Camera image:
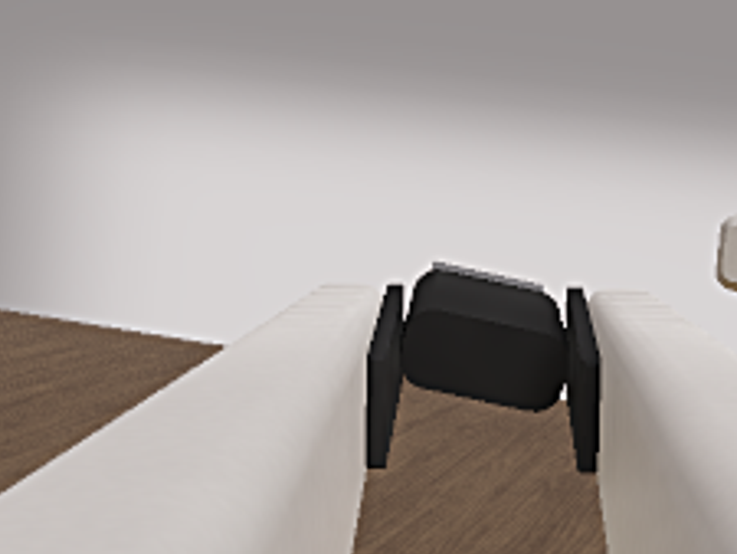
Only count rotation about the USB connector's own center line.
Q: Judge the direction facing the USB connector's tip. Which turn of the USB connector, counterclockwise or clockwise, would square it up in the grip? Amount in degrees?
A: clockwise, 11.5°
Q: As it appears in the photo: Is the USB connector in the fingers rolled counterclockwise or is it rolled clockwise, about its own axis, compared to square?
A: clockwise
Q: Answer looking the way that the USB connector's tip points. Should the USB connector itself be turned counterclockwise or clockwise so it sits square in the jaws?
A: counterclockwise
